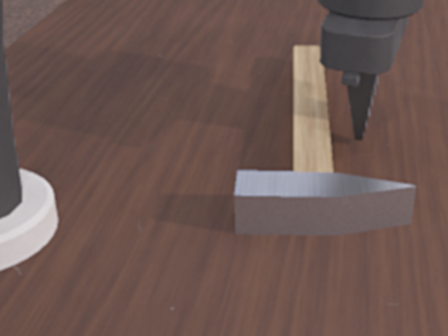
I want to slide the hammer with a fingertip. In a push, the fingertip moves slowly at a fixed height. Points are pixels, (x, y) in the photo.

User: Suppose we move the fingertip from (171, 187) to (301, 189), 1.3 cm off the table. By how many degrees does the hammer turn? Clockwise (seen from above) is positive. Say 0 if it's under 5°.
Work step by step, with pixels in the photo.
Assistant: In the photo, it goes mostly right.
The center of mass is at (308, 189).
The push's line passes through the center of mass.
Pushing right, through the center of mass, slides it with almost no turn.
Answer: 0
